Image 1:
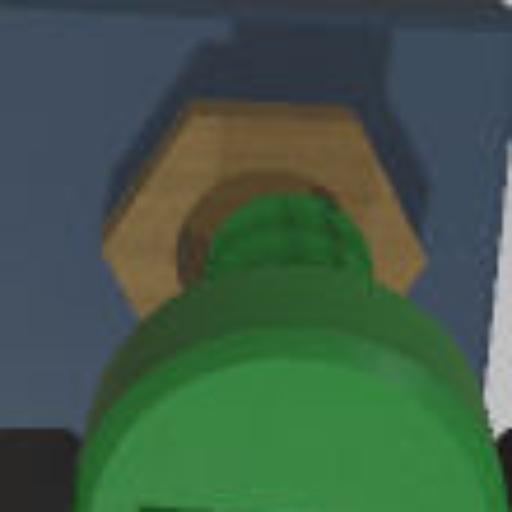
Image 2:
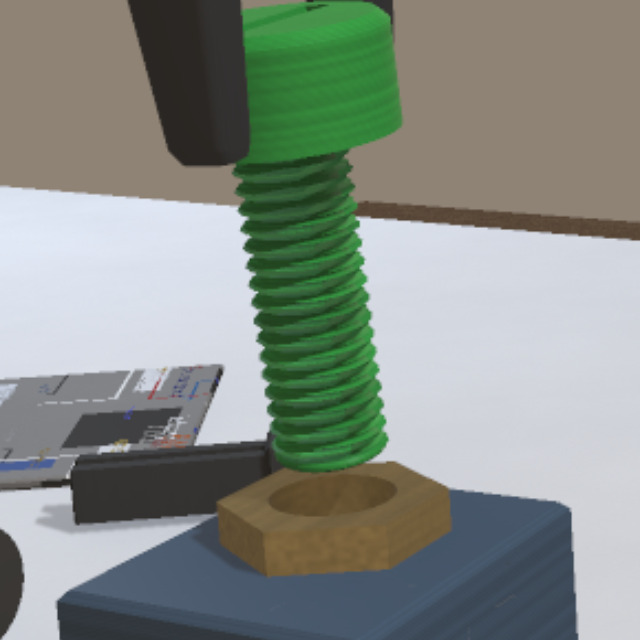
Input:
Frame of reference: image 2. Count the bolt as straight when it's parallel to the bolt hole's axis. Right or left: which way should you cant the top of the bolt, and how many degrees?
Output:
Right, 3 degrees

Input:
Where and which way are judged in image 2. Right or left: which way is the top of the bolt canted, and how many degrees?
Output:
Left, 3 degrees

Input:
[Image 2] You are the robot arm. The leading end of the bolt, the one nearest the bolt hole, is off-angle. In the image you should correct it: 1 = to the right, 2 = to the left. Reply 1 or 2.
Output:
2

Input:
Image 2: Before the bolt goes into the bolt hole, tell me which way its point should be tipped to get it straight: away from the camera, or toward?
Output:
Toward

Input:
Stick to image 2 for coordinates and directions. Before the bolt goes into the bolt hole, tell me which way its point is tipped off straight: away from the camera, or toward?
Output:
Away

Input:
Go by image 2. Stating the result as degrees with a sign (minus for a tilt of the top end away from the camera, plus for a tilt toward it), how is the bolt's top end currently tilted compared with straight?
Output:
+5°

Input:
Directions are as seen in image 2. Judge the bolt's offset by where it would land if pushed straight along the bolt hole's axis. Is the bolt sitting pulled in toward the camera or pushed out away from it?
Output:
Pushed out away from the camera, 1.2 mm.

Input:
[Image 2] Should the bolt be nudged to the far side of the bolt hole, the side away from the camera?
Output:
No
